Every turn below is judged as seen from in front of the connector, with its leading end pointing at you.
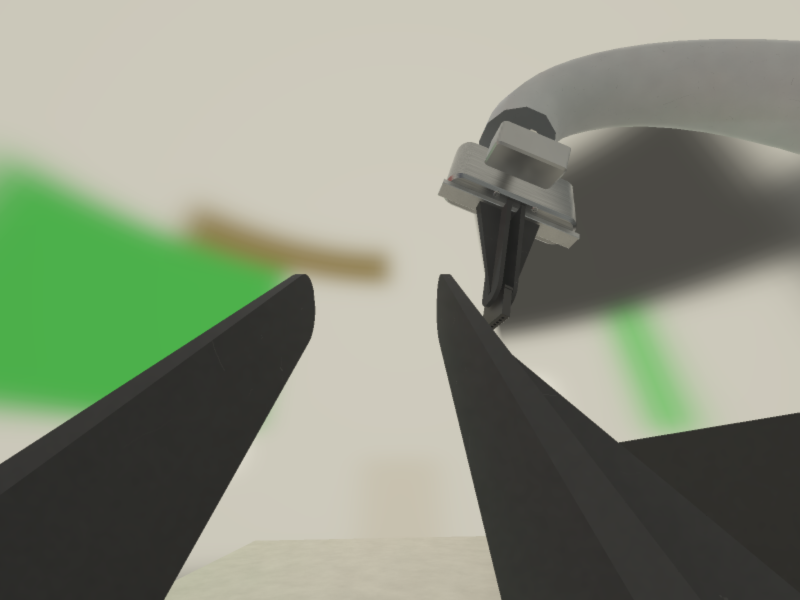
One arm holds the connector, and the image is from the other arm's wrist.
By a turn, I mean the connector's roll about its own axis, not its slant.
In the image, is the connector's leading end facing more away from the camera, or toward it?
toward

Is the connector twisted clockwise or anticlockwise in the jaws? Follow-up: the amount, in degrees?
4° clockwise
